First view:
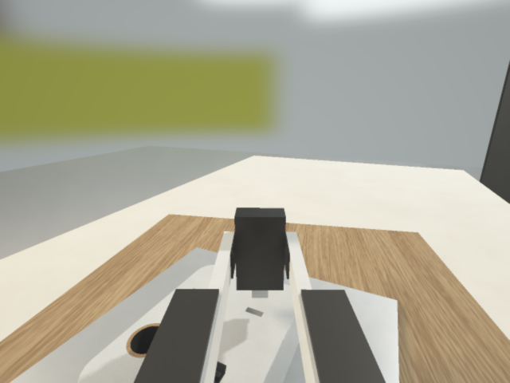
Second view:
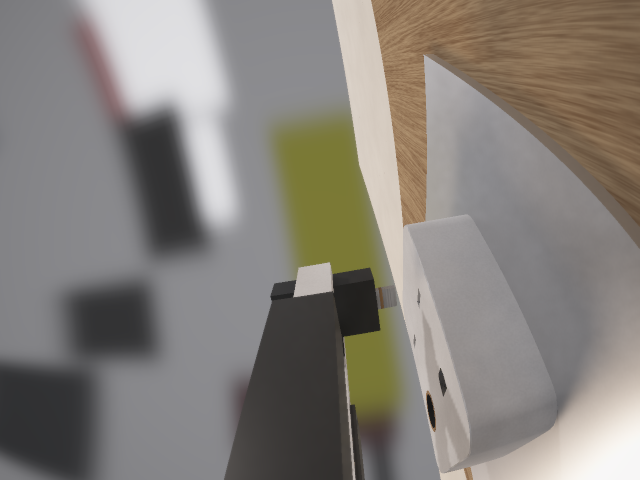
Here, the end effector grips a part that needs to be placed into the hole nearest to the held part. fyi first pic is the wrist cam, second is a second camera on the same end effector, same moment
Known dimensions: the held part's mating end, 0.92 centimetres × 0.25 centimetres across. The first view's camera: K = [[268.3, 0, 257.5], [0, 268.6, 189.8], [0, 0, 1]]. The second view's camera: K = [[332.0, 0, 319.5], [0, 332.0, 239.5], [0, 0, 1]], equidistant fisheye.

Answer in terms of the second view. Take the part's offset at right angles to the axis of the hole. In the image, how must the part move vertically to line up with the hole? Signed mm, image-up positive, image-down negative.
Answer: -3 mm
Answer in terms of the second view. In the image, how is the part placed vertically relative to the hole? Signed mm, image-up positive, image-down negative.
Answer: +3 mm
